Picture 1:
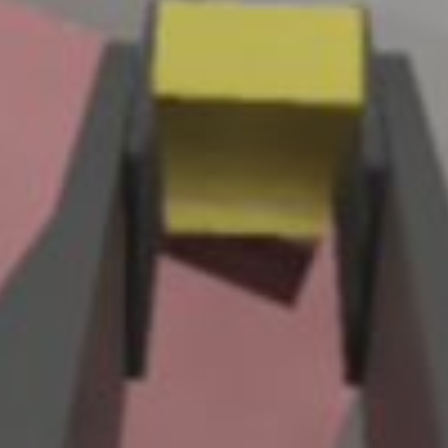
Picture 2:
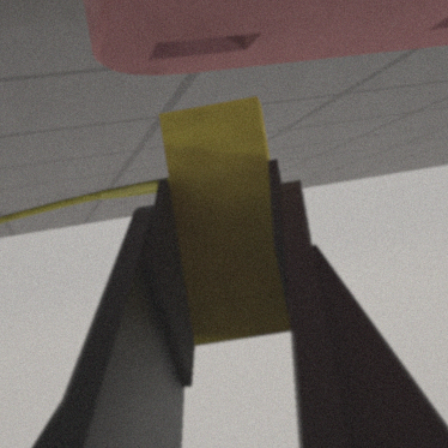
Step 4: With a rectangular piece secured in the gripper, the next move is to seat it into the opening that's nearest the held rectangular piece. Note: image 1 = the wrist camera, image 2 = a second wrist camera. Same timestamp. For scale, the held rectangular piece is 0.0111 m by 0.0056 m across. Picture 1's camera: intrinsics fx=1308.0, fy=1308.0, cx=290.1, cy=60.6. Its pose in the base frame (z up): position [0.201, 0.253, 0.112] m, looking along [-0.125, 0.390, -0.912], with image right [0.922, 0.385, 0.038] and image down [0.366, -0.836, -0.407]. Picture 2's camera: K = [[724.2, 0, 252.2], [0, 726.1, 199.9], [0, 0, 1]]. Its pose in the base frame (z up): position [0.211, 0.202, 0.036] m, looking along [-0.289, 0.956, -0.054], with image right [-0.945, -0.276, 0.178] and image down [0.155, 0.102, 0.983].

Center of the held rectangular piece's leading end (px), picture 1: (247, 195)
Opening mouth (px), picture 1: (237, 243)
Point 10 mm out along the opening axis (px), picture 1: (237, 203)
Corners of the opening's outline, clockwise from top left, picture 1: (184, 178), (324, 236), (292, 310), (150, 250)
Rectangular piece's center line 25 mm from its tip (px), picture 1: (258, 55)
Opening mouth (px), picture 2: (204, 46)
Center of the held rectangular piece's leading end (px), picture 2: (211, 109)
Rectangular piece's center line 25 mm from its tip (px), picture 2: (246, 328)
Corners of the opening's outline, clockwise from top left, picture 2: (156, 43), (261, 33), (246, 50), (148, 60)
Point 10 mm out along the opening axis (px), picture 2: (219, 134)
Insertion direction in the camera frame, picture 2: [-0.18, -0.98, 0.05]
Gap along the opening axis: 7 mm
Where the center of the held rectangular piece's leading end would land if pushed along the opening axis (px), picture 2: (201, 51)
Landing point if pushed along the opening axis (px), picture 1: (246, 222)
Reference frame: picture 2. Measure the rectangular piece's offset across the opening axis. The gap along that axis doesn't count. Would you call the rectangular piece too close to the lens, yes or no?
No
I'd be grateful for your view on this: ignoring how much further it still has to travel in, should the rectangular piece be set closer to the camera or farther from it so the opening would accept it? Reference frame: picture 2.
closer
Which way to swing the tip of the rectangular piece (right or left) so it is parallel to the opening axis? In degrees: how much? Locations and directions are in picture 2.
Left, 1°
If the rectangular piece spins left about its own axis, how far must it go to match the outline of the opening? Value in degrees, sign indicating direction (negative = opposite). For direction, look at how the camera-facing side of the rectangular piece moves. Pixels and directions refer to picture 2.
-22
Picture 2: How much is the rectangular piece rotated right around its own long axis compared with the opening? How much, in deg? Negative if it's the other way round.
-22
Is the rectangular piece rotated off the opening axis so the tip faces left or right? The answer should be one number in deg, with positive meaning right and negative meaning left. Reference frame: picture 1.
-1
